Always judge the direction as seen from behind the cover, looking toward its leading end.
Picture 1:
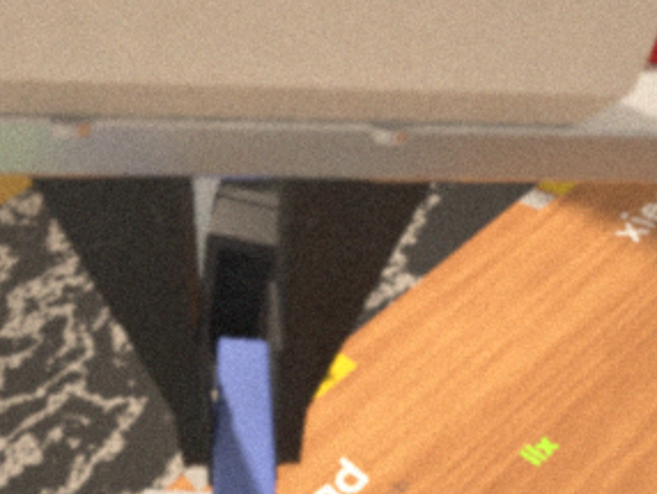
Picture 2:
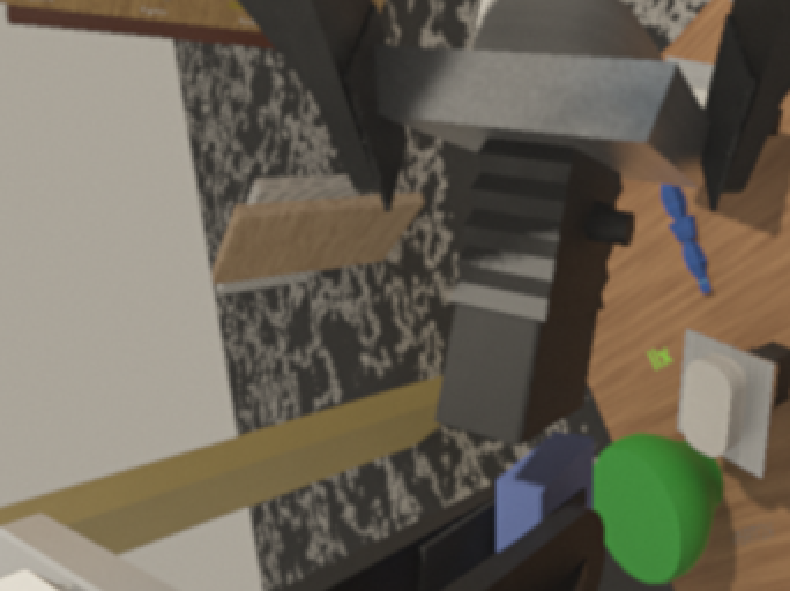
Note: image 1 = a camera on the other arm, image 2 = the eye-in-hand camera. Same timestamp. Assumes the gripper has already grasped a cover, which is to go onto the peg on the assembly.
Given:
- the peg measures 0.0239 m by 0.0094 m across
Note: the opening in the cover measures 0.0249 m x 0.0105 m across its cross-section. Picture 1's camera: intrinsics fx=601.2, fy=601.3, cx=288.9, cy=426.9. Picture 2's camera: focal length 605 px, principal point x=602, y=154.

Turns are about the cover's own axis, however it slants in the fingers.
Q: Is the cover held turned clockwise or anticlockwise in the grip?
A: Clockwise
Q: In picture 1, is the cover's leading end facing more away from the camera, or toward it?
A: Toward
